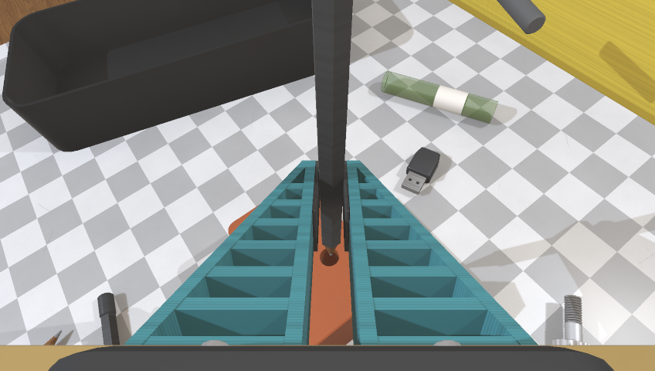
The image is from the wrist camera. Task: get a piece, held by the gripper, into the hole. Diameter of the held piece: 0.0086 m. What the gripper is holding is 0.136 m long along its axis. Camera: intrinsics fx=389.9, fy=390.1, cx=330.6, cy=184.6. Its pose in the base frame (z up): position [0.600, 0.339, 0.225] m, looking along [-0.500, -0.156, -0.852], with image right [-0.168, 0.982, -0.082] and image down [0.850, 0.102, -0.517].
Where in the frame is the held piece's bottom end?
(330, 254)
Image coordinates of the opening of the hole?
(329, 256)
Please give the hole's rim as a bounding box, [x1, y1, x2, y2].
[319, 247, 339, 266]
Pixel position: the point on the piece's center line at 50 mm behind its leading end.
(331, 195)
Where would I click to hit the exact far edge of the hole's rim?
(327, 248)
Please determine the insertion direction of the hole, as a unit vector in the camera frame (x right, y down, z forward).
[0.08, 0.52, 0.85]
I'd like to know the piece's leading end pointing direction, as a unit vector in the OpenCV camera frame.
[0.00, 0.55, 0.83]
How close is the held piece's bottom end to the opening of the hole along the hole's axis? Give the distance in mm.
13.8 mm
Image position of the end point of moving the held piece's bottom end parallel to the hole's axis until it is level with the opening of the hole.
(333, 265)
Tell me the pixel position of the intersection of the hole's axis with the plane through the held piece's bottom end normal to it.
(326, 245)
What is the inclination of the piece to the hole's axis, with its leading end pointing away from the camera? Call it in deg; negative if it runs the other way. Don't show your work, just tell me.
-1
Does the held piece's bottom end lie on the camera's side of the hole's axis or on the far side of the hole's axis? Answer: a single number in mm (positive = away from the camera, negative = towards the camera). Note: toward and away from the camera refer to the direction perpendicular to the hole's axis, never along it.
-4.7
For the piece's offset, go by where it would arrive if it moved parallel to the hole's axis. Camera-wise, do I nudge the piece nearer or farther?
farther
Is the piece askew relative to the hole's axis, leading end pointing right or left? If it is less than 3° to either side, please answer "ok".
left
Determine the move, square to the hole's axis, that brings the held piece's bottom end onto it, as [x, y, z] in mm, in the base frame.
[-4.0, -2.5, 0.0]
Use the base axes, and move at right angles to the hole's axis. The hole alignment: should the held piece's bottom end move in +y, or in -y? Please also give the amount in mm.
-y, 2.5 mm
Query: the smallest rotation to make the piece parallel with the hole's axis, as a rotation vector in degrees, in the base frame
[4, 3, 0]
